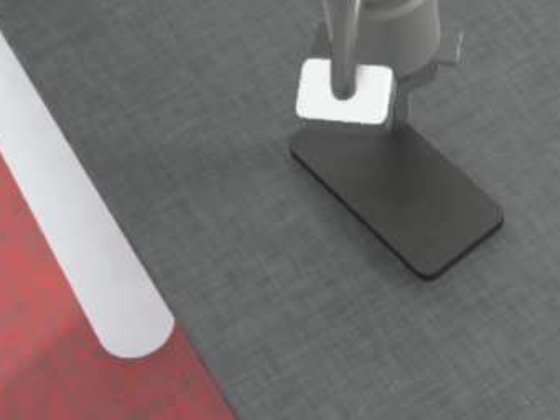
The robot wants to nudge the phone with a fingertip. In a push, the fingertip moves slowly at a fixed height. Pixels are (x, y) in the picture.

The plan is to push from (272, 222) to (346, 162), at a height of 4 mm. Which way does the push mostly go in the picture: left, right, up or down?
right

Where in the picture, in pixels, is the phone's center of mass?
(394, 181)

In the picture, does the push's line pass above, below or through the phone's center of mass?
Above it

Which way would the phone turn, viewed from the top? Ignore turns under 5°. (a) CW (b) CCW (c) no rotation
a
